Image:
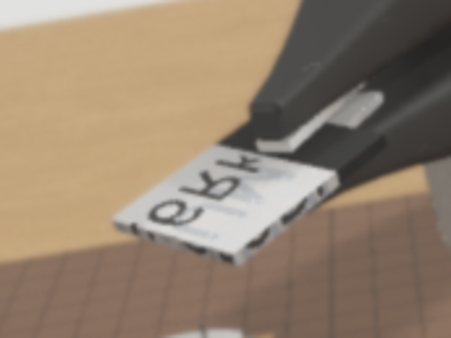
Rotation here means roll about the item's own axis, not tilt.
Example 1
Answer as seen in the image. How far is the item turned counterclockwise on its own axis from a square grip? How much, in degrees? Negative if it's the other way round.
-4.8

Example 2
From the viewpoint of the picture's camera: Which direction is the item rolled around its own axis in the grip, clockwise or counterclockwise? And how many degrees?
4.8° clockwise

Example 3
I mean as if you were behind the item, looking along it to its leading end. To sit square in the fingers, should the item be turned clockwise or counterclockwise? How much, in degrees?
4.8° clockwise
